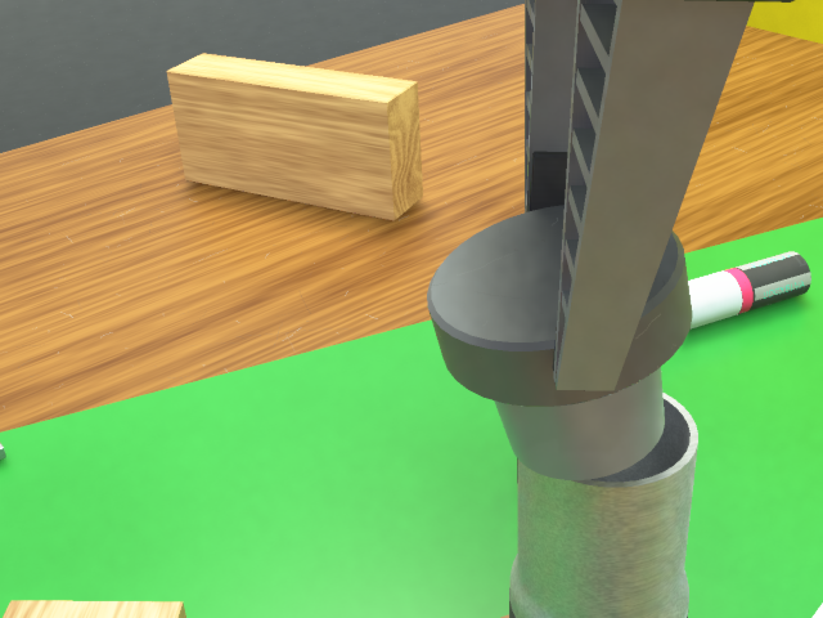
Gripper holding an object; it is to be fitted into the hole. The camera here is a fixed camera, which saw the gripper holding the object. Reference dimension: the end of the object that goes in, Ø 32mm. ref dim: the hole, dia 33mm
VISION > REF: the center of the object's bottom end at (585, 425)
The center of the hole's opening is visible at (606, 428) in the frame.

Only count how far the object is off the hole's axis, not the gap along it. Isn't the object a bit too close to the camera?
Yes

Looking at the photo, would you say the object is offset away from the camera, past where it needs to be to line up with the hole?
No

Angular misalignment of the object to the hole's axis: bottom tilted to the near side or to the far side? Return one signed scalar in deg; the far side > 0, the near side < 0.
4

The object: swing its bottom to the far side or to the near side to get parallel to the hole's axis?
Near side

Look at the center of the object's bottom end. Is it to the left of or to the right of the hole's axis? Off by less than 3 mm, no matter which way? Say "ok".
Left

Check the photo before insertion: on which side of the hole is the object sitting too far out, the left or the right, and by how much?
The left, 4 mm

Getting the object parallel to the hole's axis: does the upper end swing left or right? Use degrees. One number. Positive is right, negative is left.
11

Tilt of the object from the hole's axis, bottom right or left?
Right
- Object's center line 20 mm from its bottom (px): (567, 341)
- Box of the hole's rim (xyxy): [525, 382, 690, 482]
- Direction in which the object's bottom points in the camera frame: [0.25, 0.81, 0.53]
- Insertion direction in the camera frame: [0.05, 0.86, 0.52]
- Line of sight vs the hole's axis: 53 deg
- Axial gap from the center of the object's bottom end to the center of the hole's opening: 9 mm
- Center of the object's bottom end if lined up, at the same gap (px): (608, 392)
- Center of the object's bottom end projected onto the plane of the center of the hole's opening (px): (584, 462)
